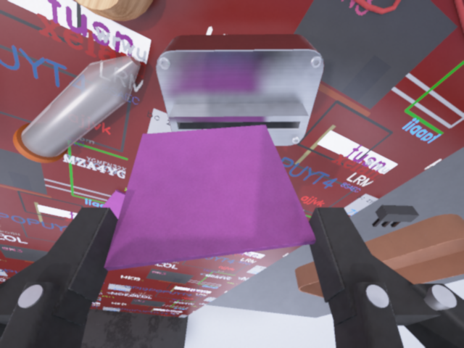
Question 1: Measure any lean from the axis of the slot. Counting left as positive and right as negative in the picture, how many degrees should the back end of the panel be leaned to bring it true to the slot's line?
7°

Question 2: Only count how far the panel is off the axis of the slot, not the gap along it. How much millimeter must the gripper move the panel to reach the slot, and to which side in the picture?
17.6 mm to the right

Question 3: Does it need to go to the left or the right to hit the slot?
right

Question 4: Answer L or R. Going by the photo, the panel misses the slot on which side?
L

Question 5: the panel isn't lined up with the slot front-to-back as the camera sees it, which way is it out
back, away from the camera
